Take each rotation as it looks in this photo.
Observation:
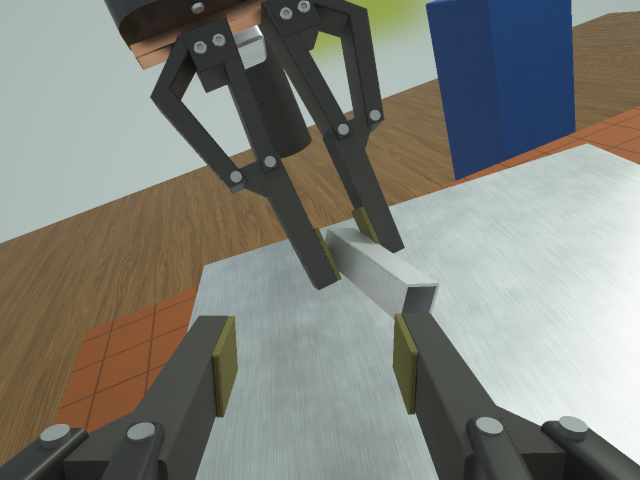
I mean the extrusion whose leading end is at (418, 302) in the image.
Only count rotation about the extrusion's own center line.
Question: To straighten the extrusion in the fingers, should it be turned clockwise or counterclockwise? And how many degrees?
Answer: counterclockwise, 31°
